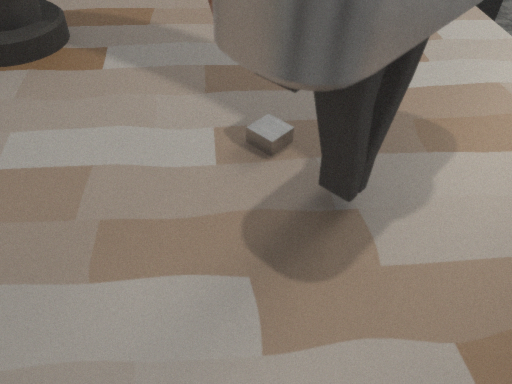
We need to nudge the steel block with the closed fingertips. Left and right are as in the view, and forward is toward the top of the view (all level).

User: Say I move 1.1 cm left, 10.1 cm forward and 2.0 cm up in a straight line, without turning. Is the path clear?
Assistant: Yes.
